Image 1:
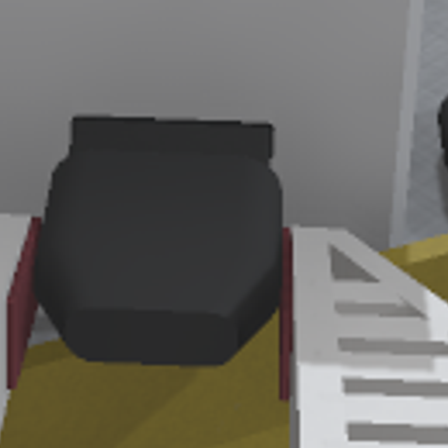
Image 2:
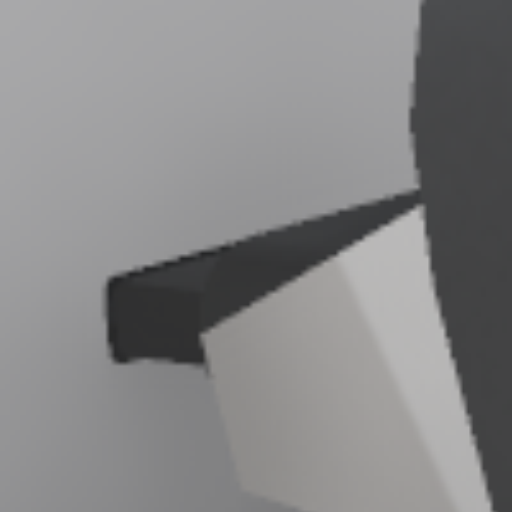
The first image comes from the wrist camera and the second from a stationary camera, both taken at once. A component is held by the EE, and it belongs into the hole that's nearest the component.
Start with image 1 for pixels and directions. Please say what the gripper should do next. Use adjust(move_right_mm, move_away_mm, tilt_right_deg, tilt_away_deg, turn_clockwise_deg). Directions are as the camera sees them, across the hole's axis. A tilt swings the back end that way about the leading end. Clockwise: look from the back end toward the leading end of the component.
adjust(0.1, 0.1, 0, 0, 0)
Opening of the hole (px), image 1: x=172, y=138
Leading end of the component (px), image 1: x=172, y=138
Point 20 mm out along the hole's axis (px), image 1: x=157, y=281
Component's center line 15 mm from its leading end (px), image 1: x=161, y=242
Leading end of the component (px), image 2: x=247, y=281
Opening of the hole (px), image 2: x=246, y=283
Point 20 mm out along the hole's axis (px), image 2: x=508, y=313
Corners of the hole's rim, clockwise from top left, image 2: x=101, y=279, x=375, y=202, x=383, y=287, x=111, y=368
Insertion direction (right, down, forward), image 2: [-0.82, -0.07, 0.57]
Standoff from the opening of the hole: 0.2 mm
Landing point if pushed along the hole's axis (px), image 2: x=245, y=281
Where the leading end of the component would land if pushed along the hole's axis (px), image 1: x=172, y=137
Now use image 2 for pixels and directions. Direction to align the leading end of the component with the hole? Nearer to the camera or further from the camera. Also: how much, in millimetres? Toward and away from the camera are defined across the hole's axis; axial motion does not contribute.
Further, 0.1 mm
